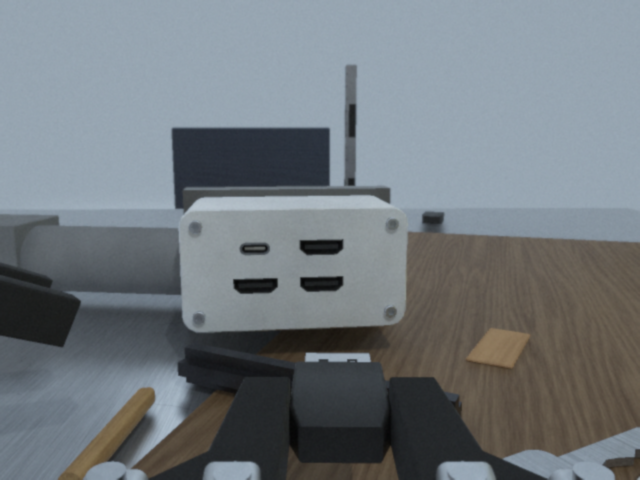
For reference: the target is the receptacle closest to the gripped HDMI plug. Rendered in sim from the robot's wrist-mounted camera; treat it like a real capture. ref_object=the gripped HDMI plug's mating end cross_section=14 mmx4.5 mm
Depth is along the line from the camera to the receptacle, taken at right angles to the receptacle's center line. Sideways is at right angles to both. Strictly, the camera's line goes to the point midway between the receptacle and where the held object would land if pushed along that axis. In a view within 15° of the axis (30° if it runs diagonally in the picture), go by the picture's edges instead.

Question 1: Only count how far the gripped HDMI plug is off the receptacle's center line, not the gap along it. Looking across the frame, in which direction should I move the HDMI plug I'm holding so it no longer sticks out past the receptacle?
To the right.
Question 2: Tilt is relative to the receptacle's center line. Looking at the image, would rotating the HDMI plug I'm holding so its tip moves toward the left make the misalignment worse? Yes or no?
No
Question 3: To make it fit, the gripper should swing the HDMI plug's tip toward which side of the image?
Left
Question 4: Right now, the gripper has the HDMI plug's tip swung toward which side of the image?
Right
